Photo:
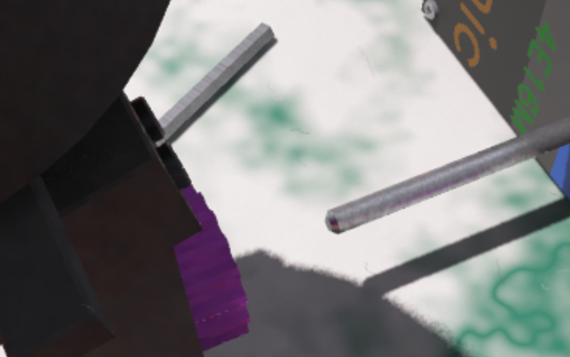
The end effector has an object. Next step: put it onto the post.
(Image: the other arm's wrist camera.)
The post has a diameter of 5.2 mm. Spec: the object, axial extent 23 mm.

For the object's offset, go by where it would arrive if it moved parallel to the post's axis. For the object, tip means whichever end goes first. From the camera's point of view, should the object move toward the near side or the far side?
Toward the far side.

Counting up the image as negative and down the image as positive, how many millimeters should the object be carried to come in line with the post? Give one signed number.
+1.6 mm

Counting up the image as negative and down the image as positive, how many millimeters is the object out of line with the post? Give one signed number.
-1.6 mm
